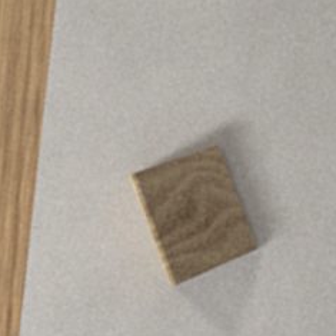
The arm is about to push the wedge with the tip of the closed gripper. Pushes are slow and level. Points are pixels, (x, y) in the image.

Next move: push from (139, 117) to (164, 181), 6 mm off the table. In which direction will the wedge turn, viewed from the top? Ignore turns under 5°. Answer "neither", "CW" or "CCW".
neither
